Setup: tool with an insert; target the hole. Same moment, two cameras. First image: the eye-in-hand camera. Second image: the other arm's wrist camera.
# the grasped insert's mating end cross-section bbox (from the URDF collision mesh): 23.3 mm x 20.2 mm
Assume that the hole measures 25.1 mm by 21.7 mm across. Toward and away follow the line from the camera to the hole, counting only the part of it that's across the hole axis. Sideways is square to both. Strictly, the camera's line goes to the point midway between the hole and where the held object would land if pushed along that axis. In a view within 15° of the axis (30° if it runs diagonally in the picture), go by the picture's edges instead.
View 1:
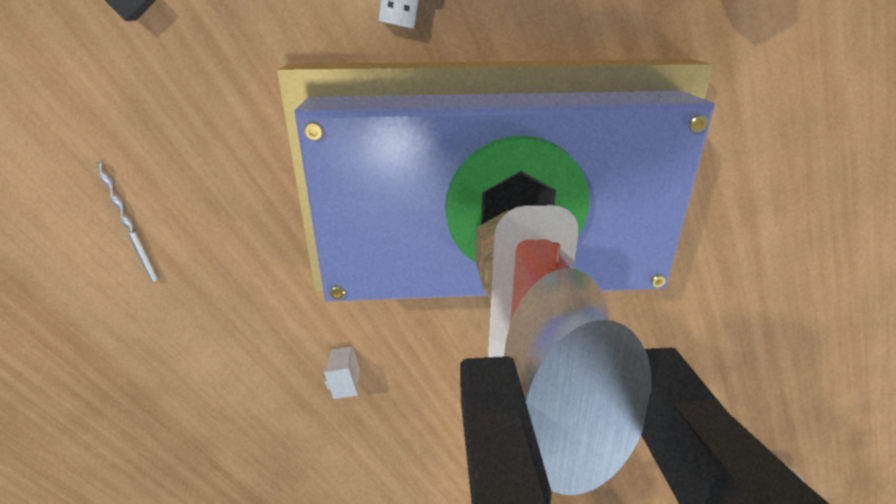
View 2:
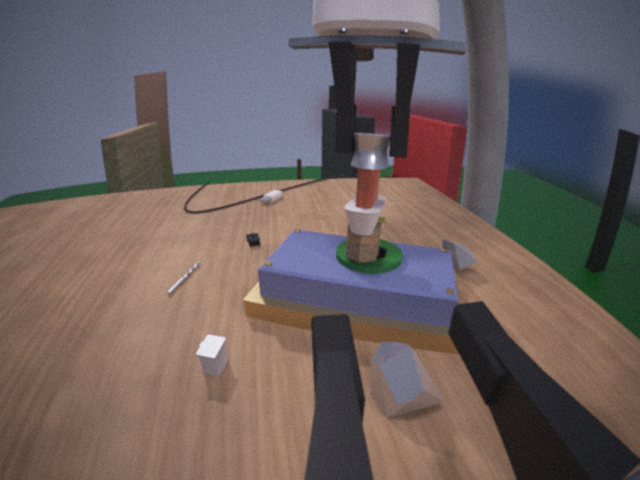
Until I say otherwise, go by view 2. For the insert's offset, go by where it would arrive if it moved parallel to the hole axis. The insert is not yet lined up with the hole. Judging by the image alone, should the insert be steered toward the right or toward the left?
Toward the right
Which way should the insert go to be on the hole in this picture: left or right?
right
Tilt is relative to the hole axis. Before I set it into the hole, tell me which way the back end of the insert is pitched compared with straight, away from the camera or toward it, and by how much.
Away from the camera by 5°
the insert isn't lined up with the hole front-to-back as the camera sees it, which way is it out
forward, toward the camera
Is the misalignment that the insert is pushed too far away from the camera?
No
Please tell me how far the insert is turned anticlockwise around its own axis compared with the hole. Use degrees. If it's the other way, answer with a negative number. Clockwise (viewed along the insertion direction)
-1
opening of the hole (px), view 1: [517, 210]
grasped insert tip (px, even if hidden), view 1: [505, 242]
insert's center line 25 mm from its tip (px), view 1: [521, 276]
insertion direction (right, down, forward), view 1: [-0.06, -0.49, 0.87]
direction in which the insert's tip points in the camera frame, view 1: [-0.07, -0.41, 0.91]
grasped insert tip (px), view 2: [361, 255]
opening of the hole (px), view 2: [369, 251]
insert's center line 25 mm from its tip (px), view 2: [365, 220]
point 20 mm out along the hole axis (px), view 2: [371, 224]
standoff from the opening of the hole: 1.1 mm
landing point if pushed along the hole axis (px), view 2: [361, 257]
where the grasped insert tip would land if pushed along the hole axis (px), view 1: [504, 240]
